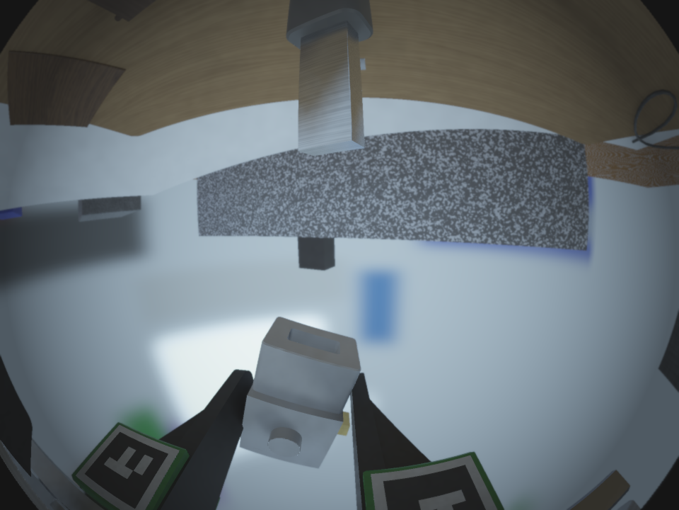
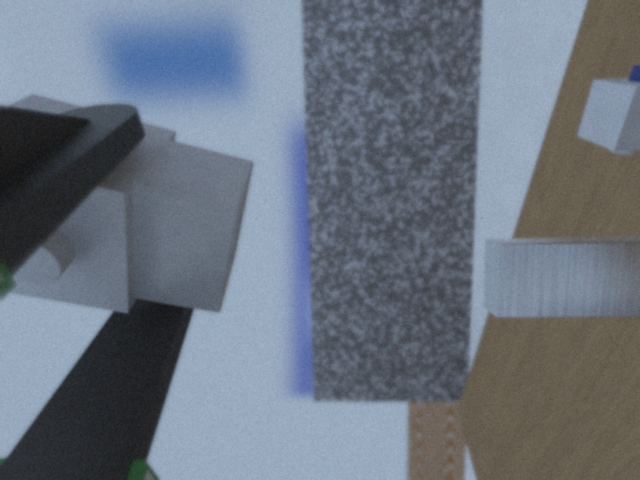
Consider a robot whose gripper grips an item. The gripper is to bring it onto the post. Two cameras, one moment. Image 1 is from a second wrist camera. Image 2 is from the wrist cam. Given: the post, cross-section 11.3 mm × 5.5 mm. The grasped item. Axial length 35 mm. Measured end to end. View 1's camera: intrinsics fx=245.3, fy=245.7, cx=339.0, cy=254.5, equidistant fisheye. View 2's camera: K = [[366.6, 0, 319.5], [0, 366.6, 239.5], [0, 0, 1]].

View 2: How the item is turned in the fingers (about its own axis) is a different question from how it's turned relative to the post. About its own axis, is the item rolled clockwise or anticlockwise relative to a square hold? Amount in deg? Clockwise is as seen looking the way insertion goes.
0°
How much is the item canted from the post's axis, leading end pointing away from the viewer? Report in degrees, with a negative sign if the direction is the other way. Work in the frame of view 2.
14
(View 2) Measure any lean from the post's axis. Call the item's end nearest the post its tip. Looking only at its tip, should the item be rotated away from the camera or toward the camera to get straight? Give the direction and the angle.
Toward the camera, 14°
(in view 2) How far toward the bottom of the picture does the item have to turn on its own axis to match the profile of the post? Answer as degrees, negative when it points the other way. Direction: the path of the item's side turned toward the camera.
-29
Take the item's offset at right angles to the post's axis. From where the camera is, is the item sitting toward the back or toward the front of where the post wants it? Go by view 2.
back
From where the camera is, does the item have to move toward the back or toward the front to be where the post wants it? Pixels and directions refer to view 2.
front
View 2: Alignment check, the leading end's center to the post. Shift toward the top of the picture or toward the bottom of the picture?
down
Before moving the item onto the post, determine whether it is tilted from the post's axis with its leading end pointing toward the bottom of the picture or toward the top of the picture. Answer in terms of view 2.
down
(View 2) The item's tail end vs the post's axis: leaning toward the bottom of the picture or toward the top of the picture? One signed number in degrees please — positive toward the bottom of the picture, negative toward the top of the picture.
-13
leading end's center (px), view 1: (314, 341)
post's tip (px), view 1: (330, 148)
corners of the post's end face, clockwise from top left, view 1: (297, 150), (352, 140), (365, 148), (314, 156)
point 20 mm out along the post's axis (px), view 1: (333, 256)
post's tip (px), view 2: (491, 277)
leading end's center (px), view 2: (237, 237)
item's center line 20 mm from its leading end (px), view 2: (108, 209)
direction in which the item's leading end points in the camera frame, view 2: [0.96, 0.22, 0.18]
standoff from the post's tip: 41 mm
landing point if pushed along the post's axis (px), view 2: (487, 232)
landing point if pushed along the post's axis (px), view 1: (307, 156)
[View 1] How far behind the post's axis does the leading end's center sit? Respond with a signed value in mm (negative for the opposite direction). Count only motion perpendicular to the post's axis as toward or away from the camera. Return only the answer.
5
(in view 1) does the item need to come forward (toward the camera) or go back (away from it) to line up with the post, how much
forward, 5 mm
